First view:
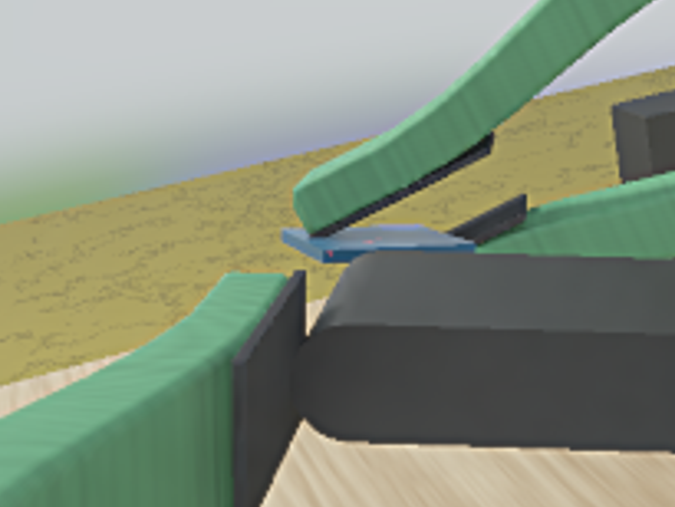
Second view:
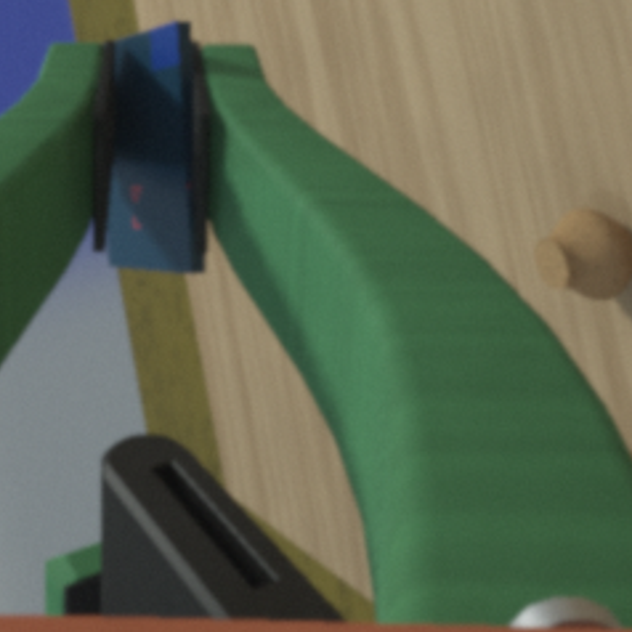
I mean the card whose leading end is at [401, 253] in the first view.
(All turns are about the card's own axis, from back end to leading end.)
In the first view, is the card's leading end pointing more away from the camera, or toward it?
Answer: toward
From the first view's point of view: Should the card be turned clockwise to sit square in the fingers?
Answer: no
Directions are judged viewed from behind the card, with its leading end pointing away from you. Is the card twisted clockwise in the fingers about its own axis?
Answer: no
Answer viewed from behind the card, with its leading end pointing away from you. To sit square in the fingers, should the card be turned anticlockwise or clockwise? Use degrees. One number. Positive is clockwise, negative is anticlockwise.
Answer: 28
